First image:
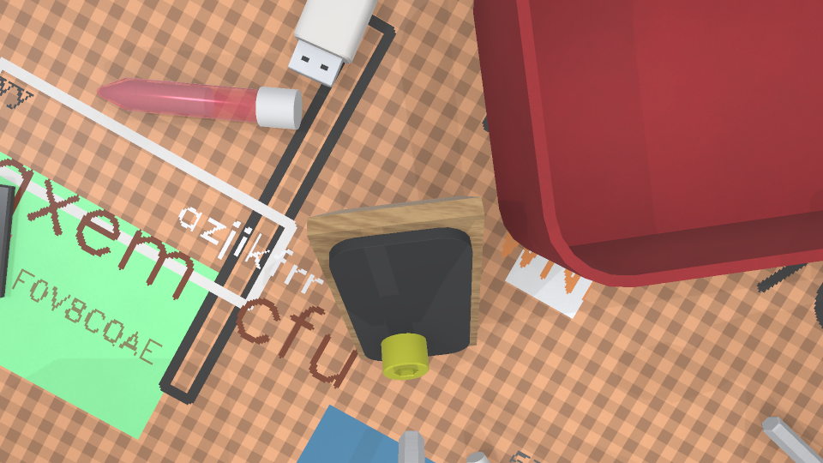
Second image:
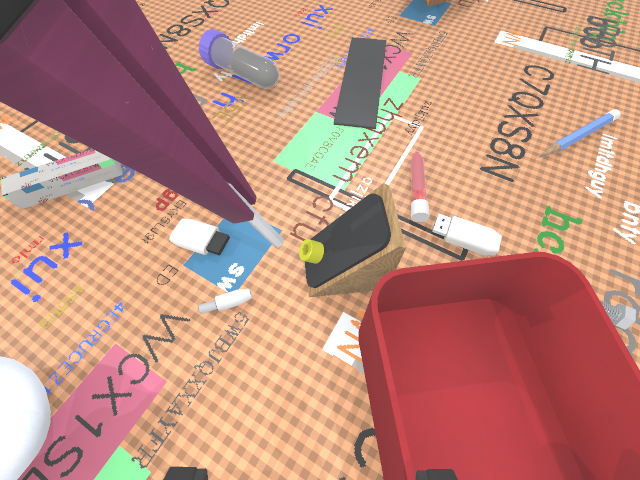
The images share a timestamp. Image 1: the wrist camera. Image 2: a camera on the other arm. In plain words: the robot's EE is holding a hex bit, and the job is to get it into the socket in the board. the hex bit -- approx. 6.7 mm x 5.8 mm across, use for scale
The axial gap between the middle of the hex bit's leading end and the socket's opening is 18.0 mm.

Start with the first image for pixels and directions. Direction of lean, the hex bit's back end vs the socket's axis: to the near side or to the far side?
near side
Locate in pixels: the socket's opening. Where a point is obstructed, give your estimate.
(406, 372)
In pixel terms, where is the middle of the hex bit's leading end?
(411, 438)
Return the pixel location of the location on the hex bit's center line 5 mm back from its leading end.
(411, 452)
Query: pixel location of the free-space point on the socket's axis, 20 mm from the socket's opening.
(412, 446)
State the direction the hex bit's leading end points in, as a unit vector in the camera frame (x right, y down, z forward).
[0.00, -0.41, 0.91]
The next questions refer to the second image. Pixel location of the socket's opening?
(305, 249)
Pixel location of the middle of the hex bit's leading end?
(278, 242)
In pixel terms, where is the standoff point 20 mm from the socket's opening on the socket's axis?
(275, 242)
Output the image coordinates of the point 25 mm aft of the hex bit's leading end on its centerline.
(256, 220)
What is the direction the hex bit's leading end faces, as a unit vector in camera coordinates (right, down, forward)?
[0.35, 0.46, 0.82]
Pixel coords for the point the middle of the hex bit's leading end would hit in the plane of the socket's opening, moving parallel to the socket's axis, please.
(305, 249)
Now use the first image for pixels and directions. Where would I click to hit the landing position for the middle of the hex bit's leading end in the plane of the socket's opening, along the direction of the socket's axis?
(405, 372)
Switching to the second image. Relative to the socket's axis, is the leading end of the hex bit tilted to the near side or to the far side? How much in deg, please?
far side, 26°
